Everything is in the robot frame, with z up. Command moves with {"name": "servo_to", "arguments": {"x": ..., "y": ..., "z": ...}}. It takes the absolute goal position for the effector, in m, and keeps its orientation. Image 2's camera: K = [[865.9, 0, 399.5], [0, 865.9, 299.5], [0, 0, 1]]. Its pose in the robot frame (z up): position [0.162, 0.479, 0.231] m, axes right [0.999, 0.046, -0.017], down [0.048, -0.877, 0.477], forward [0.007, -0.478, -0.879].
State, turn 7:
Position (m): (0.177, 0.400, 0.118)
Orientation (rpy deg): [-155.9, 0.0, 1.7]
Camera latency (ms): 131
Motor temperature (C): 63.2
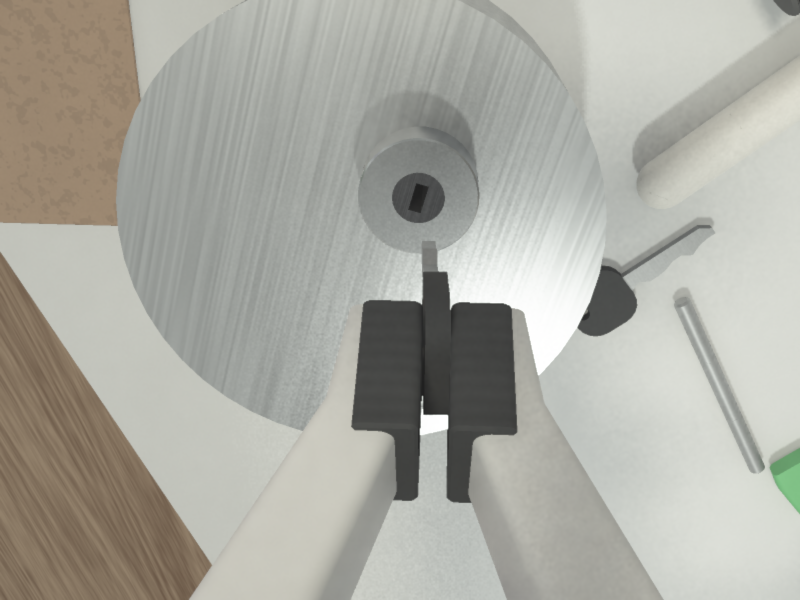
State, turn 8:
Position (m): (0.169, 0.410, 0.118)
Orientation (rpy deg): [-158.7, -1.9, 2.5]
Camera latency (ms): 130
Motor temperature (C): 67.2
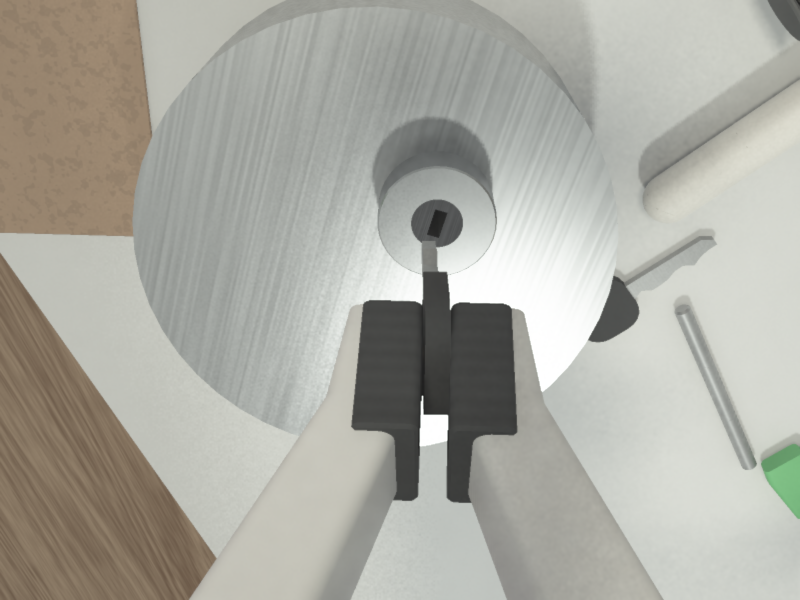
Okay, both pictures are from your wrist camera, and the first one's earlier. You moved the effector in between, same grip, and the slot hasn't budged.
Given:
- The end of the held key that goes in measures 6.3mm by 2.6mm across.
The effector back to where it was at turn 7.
{"name": "servo_to", "arguments": {"x": 0.177, "y": 0.400, "z": 0.118}}
